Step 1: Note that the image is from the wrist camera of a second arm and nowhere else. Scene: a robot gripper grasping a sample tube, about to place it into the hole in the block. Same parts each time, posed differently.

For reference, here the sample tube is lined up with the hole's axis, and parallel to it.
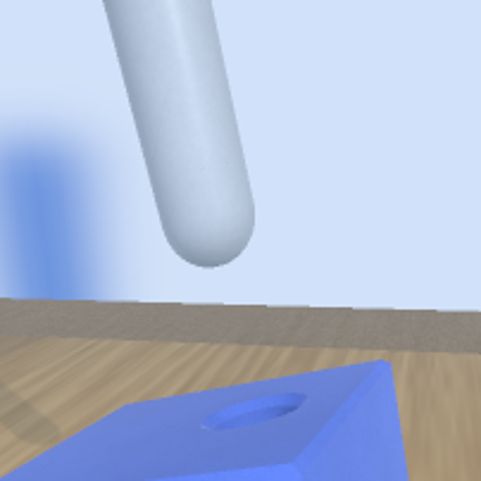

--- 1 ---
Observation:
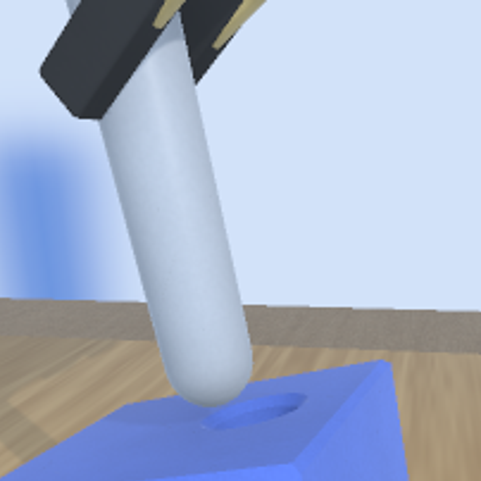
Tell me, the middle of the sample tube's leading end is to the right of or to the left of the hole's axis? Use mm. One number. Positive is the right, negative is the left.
-5.5
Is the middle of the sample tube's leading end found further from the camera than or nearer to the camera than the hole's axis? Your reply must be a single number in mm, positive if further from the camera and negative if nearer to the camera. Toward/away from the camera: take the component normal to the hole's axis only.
-2.0
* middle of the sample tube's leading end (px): [218, 404]

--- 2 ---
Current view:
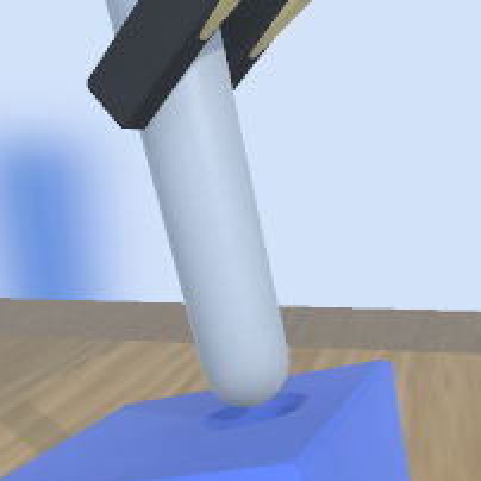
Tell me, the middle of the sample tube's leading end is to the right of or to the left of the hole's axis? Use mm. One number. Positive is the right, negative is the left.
+0.5
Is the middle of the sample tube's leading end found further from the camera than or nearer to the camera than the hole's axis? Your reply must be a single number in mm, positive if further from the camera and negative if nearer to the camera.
+0.2
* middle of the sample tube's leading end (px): [255, 404]

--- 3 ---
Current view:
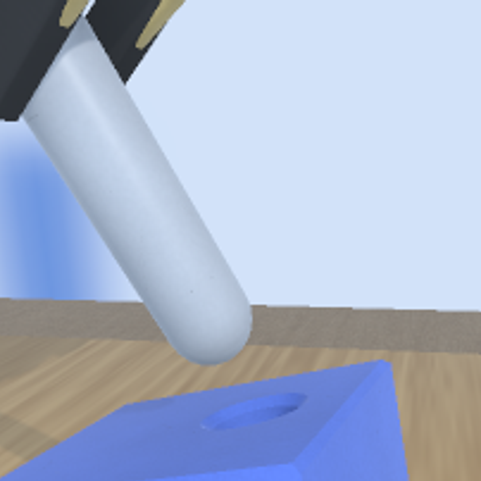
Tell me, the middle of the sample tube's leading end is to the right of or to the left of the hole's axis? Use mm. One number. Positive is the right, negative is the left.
-1.7
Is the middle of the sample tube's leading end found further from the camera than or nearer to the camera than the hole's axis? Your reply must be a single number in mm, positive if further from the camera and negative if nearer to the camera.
+1.4
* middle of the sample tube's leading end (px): [230, 357]

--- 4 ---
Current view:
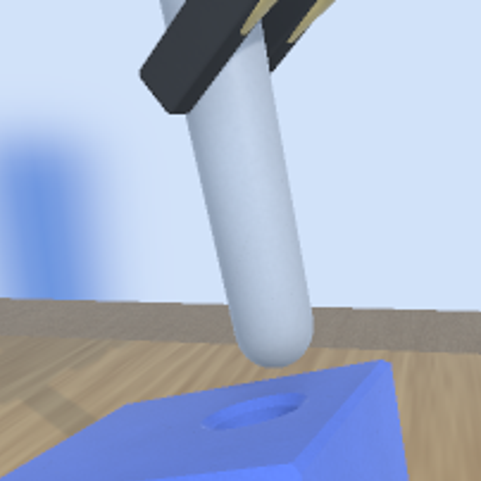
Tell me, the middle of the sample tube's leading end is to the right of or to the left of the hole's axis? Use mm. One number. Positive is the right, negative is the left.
+6.5
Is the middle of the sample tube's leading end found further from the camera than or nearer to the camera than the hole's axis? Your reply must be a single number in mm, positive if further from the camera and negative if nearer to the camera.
+15.9
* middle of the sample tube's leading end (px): [281, 366]

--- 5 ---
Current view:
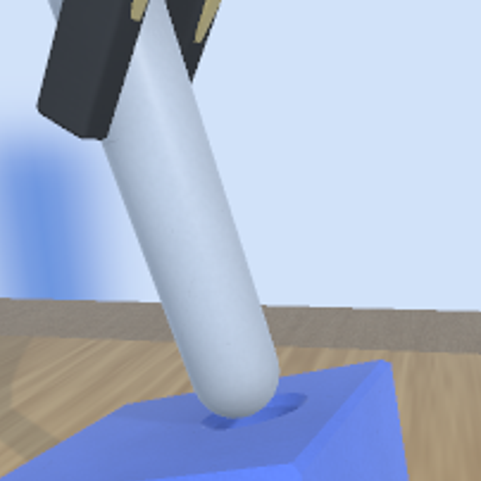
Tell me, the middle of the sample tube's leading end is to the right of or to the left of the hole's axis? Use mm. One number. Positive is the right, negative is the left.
-0.9
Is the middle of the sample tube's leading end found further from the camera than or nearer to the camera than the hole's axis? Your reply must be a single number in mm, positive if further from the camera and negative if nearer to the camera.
-2.7
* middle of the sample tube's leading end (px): [249, 413]
